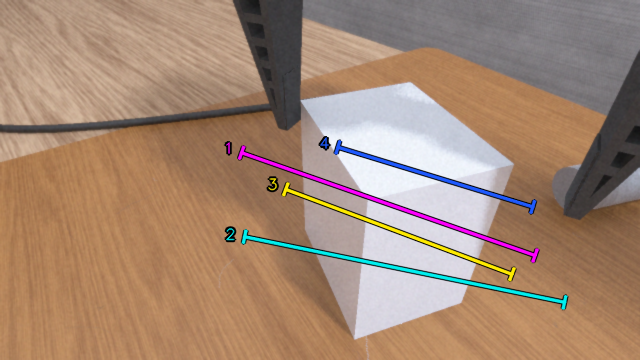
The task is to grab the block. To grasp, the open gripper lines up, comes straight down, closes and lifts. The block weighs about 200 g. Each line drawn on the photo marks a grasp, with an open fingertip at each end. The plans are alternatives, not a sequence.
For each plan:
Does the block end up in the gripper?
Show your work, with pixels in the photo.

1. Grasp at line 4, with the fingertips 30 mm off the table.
Open fingertips: [337, 147] and [532, 206]
Way in: clear.
The fingers overlap it by 43 mm from their tips.
They meet a corner or a slope.
That's too steep for friction to hold.
Answer: No.

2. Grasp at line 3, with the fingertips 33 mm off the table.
Open fingertips: [285, 189] and [511, 274]
Way in: clear.
The fingers overlap it by 40 mm from their tips.
Width at the pads: 78 mm
Once gripped, the pads press on it about 5° from head-on.
Weight: about 200 g
Center of mass: [383, 205], 7 mm horizontally from the middle of where it's gripped
The pads can hold that.
Answer: Yes.
